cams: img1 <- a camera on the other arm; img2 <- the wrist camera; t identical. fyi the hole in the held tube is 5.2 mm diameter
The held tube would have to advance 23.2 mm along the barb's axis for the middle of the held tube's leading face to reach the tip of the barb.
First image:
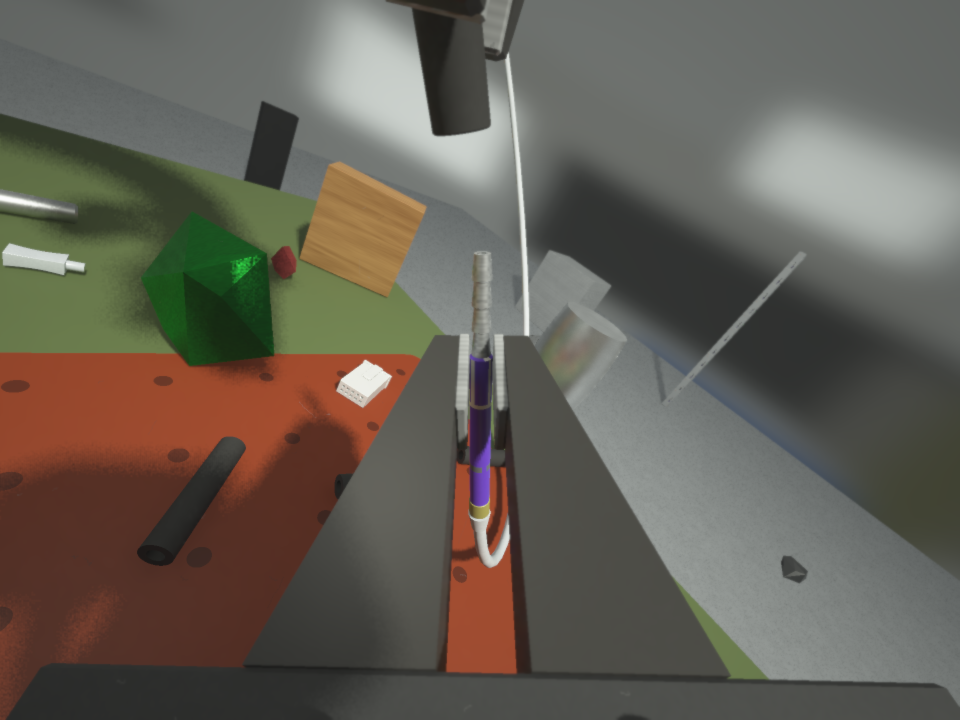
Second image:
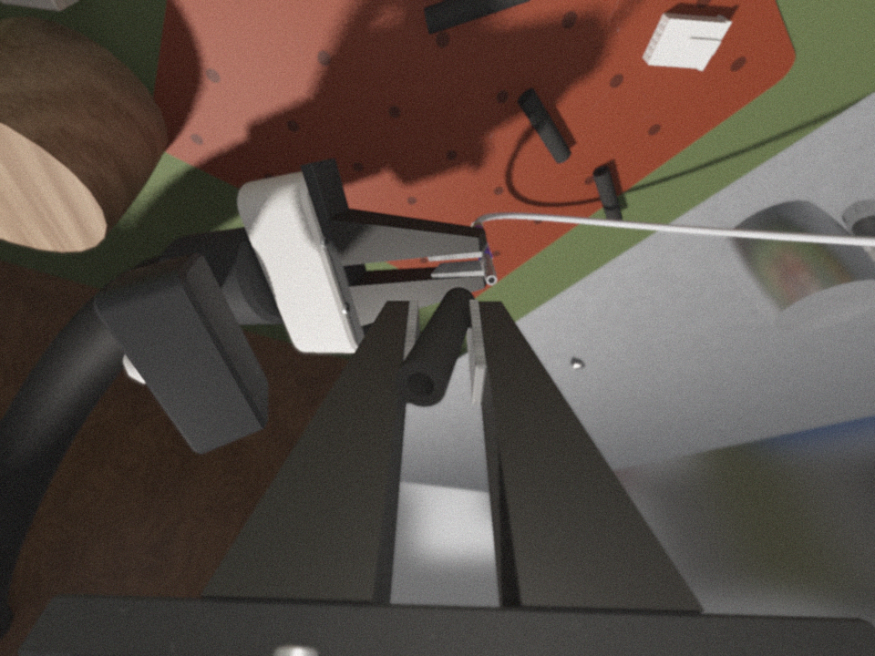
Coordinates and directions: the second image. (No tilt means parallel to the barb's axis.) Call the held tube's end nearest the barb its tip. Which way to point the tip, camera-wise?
Toward the camera.
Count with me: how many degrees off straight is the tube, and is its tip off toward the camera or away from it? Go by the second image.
7 degrees, away from the camera.
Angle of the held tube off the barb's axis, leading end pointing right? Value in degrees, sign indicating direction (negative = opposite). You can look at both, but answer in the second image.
9
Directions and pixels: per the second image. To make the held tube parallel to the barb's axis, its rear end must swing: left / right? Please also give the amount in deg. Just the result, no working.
Right, 9°
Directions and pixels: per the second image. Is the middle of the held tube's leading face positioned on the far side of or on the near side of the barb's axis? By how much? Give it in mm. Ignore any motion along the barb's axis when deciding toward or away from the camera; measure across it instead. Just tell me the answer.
Near side, 4.1 mm
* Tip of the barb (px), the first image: (482, 253)
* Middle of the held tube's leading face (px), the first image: (461, 130)
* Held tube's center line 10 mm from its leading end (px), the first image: (452, 58)
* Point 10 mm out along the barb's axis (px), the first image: (482, 205)
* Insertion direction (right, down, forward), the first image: [0.00, 0.90, 0.44]
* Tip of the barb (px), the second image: (491, 280)
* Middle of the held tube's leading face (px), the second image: (459, 302)
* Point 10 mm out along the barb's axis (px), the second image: (494, 291)
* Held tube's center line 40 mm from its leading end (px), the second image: (429, 366)
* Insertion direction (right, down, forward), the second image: [0.06, -0.46, 0.88]
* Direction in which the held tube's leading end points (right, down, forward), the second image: [0.24, -0.37, 0.90]
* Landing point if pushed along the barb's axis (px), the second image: (458, 275)
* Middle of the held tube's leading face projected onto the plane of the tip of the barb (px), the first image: (463, 266)
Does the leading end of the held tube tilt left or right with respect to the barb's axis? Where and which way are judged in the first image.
Right
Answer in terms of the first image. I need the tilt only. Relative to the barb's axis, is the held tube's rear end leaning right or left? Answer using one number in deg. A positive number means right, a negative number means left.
-7
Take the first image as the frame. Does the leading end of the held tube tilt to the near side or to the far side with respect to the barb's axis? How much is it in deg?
Far side, 9°
